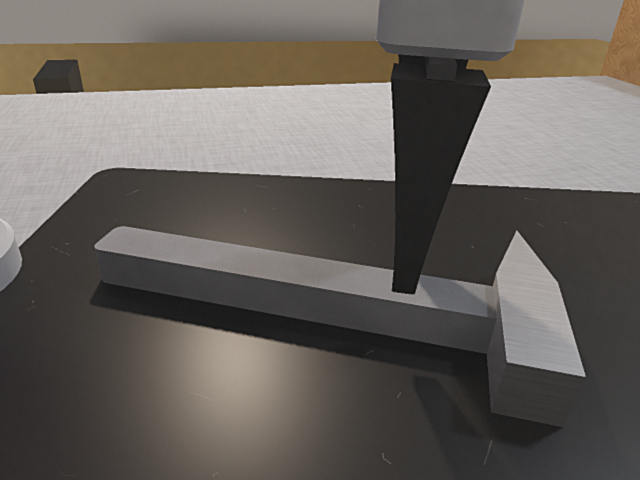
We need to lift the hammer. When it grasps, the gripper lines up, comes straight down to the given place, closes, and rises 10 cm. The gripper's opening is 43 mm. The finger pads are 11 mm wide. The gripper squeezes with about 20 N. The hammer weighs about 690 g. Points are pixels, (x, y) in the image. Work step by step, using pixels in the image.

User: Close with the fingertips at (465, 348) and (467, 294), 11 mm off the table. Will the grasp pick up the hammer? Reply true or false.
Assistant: Way in: clear.
The fingers overlap it by 11 mm from their tips.
Width at the pads: 26 mm
Once gripped, the pads press on it head-on.
Weight: about 690 g
Center of mass: (495, 319), 14 mm horizontally from the middle of where it's gripped
The pads can hold that.
Answer: true
